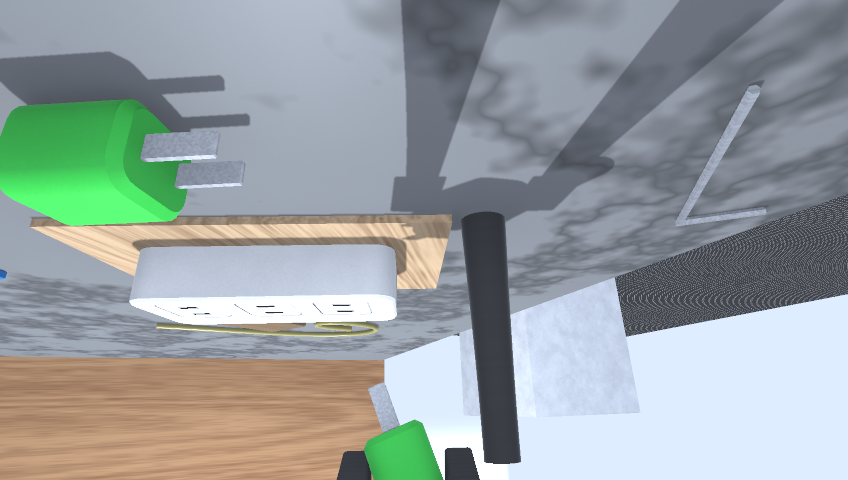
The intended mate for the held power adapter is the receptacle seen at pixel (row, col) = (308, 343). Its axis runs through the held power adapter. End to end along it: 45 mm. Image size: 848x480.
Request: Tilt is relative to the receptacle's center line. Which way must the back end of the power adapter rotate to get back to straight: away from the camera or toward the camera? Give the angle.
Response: Away from the camera, 4°

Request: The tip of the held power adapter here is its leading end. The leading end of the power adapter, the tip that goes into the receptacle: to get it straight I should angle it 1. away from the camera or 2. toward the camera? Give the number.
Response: 2

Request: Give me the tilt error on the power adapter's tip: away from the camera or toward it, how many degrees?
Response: Away from the camera, 4°

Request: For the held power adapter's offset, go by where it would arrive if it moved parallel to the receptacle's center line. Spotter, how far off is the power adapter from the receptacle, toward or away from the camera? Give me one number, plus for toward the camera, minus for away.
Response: +10.8 mm

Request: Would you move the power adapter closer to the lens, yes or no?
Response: No

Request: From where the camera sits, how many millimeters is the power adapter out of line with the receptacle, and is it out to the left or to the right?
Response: 14.5 mm, to the right

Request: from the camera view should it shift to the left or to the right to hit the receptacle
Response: to the left

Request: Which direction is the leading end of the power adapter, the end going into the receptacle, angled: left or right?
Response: left

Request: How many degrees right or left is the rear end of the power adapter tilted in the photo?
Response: 20° right.

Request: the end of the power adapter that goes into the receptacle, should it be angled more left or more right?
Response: right
